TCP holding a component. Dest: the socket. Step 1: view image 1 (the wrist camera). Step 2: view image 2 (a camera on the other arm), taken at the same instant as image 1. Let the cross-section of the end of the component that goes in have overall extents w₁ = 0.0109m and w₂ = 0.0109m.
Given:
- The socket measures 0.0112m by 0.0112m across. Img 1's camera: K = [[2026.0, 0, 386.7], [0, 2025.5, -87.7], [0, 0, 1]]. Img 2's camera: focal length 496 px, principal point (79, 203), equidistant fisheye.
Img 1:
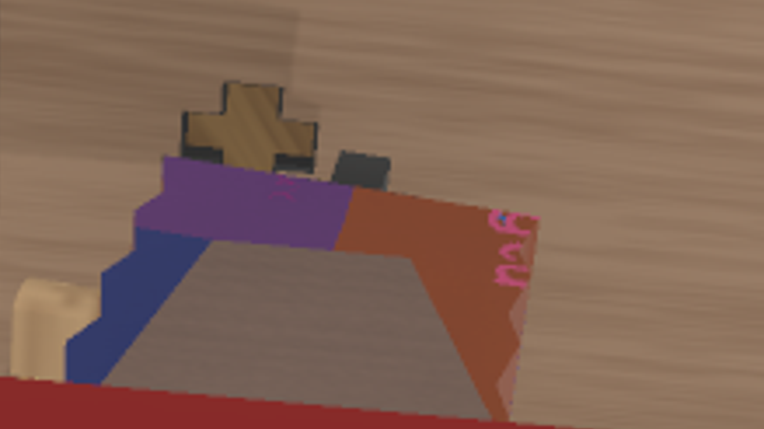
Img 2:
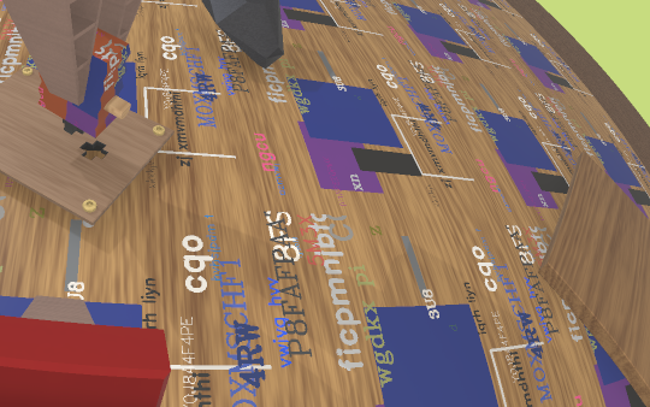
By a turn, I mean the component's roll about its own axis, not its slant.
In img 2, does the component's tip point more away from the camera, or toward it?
Away
